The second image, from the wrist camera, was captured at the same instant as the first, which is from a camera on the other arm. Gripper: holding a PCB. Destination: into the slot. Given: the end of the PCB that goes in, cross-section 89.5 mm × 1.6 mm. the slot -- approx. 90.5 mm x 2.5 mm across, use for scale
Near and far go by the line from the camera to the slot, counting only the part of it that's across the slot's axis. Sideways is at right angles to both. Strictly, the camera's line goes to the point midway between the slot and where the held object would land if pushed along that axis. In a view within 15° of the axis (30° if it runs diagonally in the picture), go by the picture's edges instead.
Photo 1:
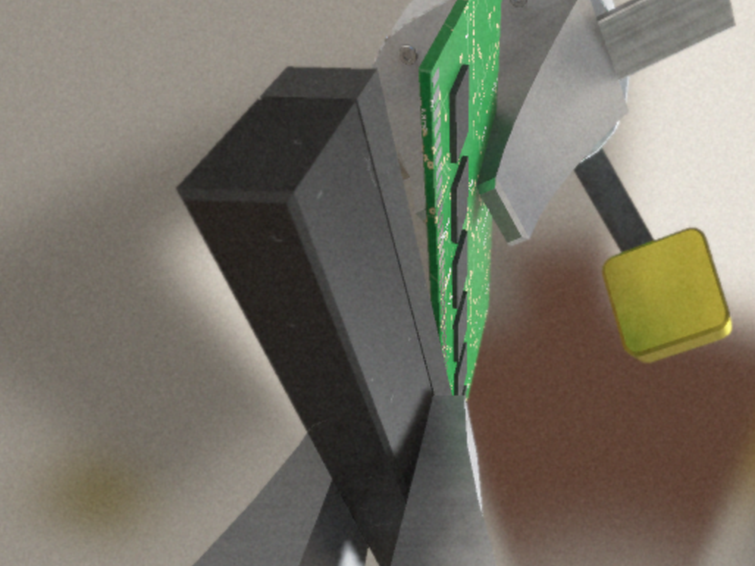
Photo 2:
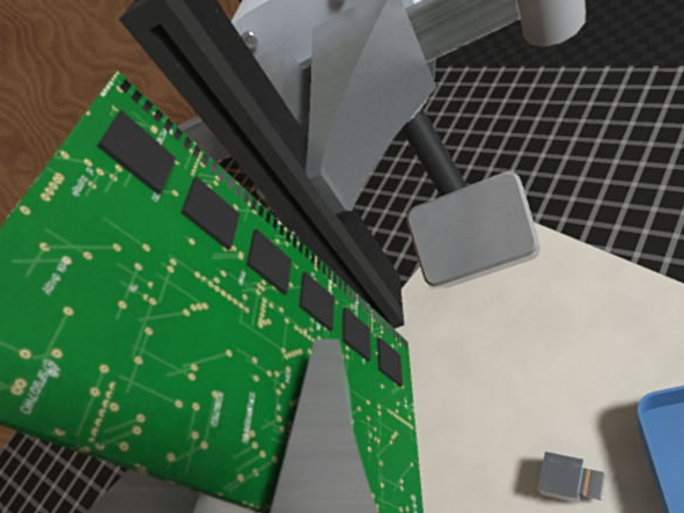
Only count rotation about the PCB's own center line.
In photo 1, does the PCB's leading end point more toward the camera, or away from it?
Toward
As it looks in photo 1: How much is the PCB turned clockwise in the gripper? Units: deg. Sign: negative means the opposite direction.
31
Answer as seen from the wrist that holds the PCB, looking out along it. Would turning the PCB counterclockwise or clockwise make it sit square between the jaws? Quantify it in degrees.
31° clockwise
